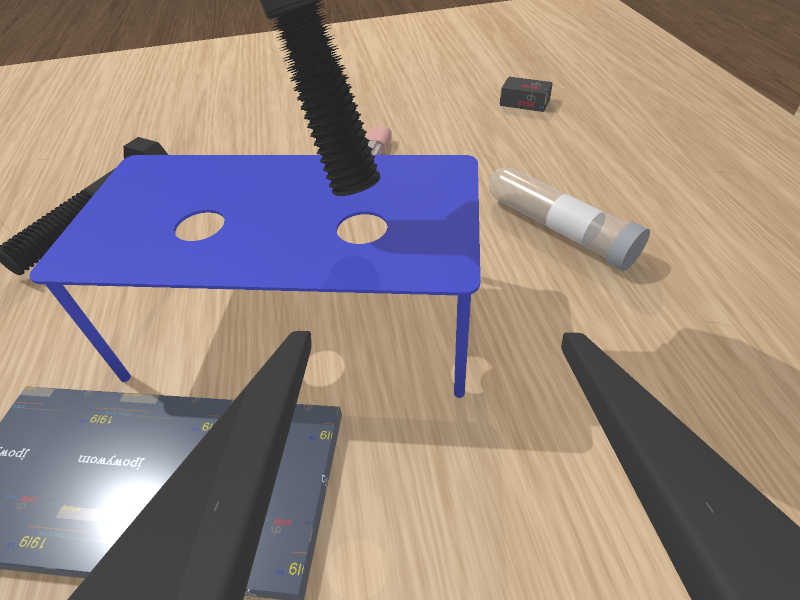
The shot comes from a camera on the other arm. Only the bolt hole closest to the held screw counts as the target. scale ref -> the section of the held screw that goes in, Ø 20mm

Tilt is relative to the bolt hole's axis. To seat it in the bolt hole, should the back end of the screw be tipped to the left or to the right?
right
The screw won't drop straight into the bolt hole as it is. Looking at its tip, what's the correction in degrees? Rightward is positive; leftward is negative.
-11°
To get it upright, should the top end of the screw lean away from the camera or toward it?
toward
